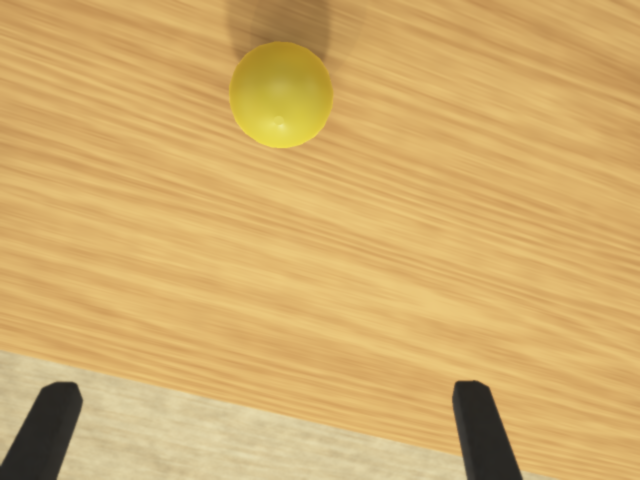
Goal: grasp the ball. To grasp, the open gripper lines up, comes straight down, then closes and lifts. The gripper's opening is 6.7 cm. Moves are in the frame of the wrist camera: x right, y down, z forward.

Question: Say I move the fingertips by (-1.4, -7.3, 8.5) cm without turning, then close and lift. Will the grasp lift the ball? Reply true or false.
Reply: true

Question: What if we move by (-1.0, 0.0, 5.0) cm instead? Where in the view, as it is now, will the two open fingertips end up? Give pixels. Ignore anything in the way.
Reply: (115, 346) and (375, 345)

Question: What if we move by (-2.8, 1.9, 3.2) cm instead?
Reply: (11, 444) and (303, 443)
